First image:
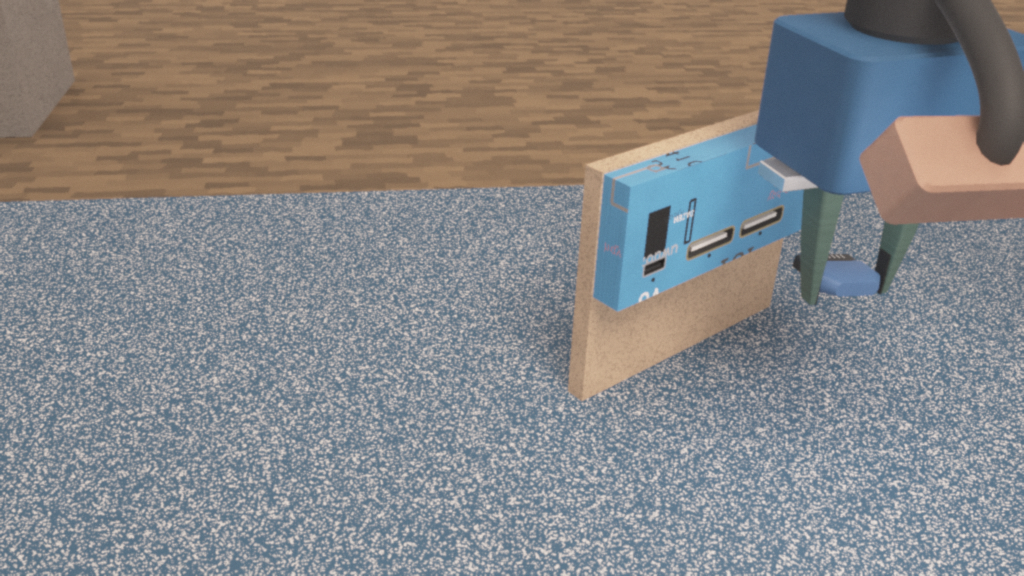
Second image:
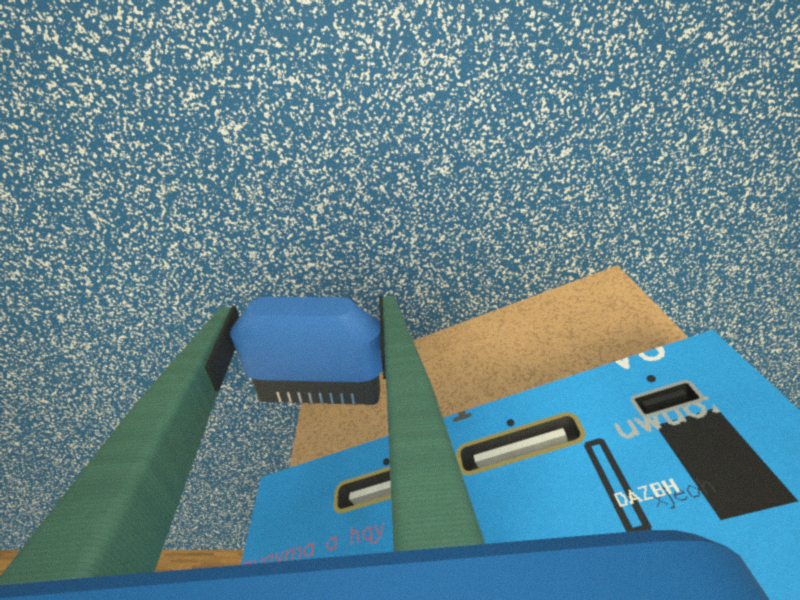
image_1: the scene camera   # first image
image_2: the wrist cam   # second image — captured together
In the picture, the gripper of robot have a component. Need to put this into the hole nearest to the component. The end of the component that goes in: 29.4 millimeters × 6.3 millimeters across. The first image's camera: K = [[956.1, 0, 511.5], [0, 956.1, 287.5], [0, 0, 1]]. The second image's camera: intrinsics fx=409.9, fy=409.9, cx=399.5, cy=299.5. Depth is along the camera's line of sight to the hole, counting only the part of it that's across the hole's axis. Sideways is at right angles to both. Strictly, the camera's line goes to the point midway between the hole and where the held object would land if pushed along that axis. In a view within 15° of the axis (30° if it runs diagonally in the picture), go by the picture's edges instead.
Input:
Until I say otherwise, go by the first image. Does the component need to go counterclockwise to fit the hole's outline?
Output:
Yes
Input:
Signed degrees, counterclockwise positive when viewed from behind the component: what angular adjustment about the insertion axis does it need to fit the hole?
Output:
+7
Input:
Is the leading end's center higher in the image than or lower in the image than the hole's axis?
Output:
lower
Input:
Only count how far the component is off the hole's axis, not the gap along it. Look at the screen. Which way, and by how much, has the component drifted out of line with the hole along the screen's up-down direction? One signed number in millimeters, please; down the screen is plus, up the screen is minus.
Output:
+5.0 mm
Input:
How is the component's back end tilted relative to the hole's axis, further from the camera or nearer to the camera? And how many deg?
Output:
nearer, 19°
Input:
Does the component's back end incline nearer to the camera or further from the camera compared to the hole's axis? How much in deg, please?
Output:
nearer, 19°
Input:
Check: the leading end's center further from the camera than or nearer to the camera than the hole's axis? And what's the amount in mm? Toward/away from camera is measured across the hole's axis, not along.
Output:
further, 6.8 mm
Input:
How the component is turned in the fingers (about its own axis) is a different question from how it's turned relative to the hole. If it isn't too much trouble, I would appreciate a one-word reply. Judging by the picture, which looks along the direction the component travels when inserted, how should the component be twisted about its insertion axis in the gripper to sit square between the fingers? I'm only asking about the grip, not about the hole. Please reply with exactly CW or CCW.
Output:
CCW
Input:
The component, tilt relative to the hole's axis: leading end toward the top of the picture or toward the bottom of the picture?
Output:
up
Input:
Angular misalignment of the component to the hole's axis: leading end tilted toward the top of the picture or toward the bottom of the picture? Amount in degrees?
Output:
up, 10°
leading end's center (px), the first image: (820,260)
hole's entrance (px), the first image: (762,221)
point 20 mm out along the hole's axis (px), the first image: (798,237)
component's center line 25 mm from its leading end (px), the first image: (855,287)
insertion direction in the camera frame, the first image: [-0.64, -0.41, 0.65]
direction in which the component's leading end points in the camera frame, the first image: [-0.32, -0.48, 0.82]
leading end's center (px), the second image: (320,394)
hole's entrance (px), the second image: (387,483)
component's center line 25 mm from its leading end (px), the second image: (301,312)
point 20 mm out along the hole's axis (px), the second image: (353,442)
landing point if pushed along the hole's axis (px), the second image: (375,461)
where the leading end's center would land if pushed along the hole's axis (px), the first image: (763,234)
